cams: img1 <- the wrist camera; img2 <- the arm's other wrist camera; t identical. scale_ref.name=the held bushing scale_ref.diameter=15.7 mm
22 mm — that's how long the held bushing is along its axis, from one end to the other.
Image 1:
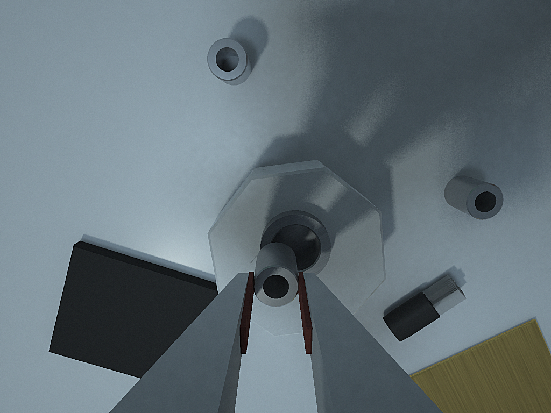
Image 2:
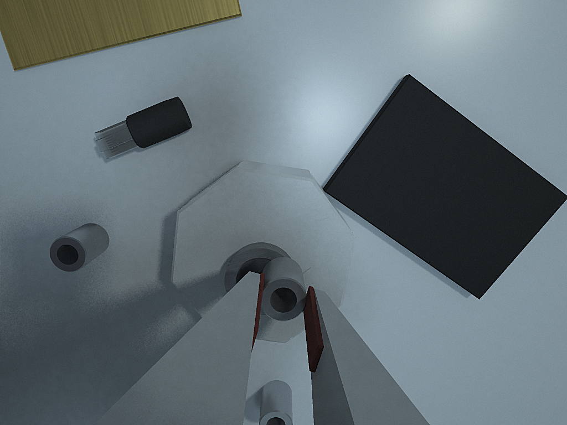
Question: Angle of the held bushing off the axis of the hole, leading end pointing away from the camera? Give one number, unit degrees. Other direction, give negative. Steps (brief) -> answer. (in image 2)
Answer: Leading end at x=282, y=276
20 mm back along its center line: x=283, y=297
If it were straight, that would be at x=282, y=299
The difference has a component of 1.8 px closer to the camera
At about 2.76 px/mm, that's 1.8 / 2.76 = 0.7 mm
Its back end leans asin(0.7 / 20) = 2° that way, so its leading end points farther from the camera
Answer: +2
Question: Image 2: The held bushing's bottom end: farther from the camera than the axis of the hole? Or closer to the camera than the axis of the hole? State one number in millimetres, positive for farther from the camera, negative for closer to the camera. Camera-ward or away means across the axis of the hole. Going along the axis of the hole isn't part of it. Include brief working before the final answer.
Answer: Image 2: leading end at x=282, y=276, hole at x=260, y=282
Image 1: leading end at x=276, y=261, hole at x=295, y=248
Let g be the gap along the axis, d the offset away from image 2's camera, and s the offset to the right in image 2
s ≈ 8.4 mm
In image 2 it looks -3.3 mm out along the axis: 0.4 g + 0.91 d - 0.06 s = -3.3
In image 1 it looks 3.6 mm out along the axis: 0.34 g - 0.94 d + 0.05 s = 3.6
Solving: g = 0.4 mm, d = -3.2 mm
Answer: -3.2
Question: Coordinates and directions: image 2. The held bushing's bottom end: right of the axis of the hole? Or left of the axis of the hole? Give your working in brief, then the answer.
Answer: Leading end at x=282, y=276, hole at x=260, y=282
Gap along the axis ≈ 0.4 mm
Pushed straight in, it lands at x=282, y=276
Its miss has a component of 21.7 px right
Scale that way ≈ 2.59 px/mm
Offset = 21.7 / 2.59 = 8.4 mm
Answer: Right
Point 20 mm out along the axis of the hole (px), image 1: x=298, y=268
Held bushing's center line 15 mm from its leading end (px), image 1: x=276, y=277
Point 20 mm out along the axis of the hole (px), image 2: x=256, y=306
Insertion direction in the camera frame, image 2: [0.00, -0.22, 0.98]
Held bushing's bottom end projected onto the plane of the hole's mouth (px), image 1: x=276, y=260
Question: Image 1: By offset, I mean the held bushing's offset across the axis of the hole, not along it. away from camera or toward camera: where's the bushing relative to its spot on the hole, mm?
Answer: away from camera, 4.3 mm
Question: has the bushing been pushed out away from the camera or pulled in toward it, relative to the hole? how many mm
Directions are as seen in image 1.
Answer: pushed out away from the camera, 4.3 mm
